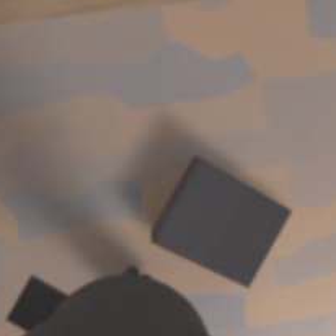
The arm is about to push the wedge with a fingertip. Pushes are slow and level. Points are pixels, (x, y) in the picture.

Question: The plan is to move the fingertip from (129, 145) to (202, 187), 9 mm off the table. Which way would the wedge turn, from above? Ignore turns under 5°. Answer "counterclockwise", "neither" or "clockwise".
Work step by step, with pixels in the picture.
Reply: In the picture, it goes mostly right.
The center of mass is at (209, 216).
The push's line passes above the center of mass.
Pushing right, above the center of mass, turns it clockwise.
Answer: clockwise
